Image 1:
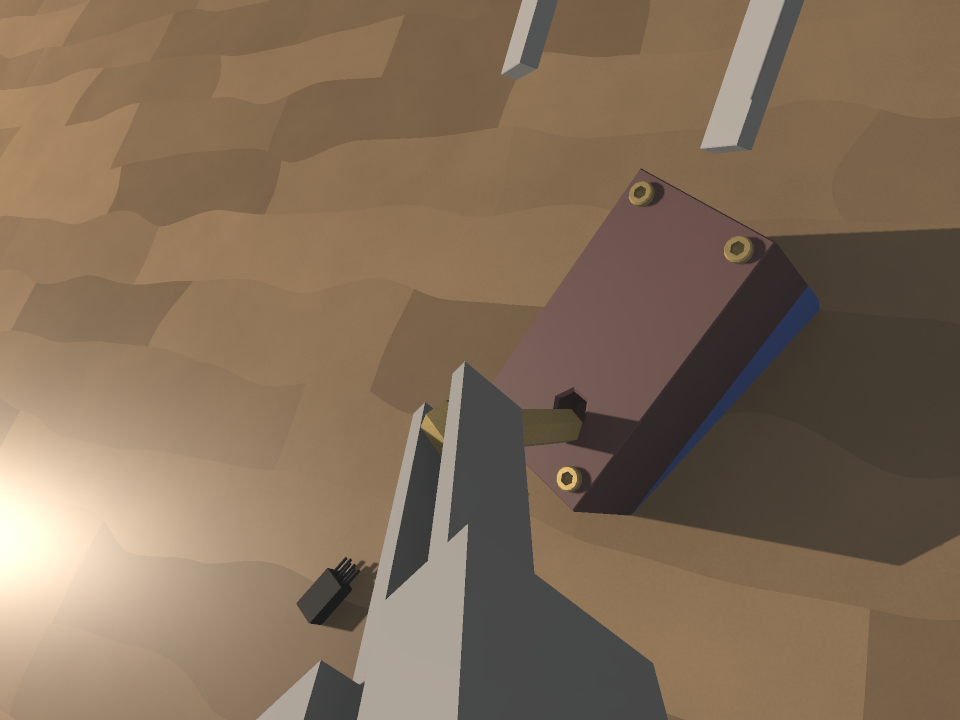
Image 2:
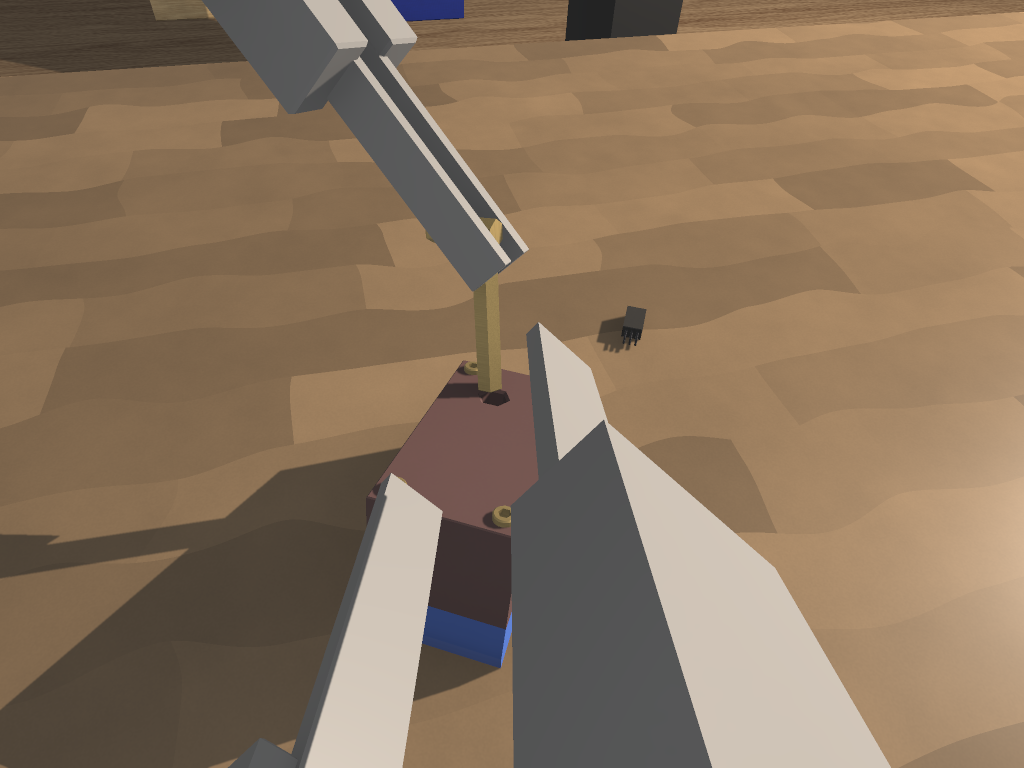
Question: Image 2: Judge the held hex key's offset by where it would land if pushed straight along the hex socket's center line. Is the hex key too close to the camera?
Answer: No.
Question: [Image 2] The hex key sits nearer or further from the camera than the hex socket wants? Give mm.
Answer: Further, 4 mm.
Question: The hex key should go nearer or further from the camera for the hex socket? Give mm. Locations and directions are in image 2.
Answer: Nearer, 4 mm.
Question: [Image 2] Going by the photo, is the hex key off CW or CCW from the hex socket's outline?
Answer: It's off 11° CW.
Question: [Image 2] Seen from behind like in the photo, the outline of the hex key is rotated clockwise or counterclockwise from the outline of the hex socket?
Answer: clockwise
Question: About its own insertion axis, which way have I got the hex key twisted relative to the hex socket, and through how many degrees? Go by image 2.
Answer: Clockwise, through 11 degrees.
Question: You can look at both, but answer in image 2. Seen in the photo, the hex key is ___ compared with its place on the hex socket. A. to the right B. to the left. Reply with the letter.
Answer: B
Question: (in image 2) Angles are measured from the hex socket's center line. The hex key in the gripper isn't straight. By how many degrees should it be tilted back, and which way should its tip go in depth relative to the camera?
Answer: 6°, tip away from the camera
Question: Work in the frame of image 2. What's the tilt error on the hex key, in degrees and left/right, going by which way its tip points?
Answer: 8° right
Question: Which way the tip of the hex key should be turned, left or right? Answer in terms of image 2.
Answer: It should be turned to the left.
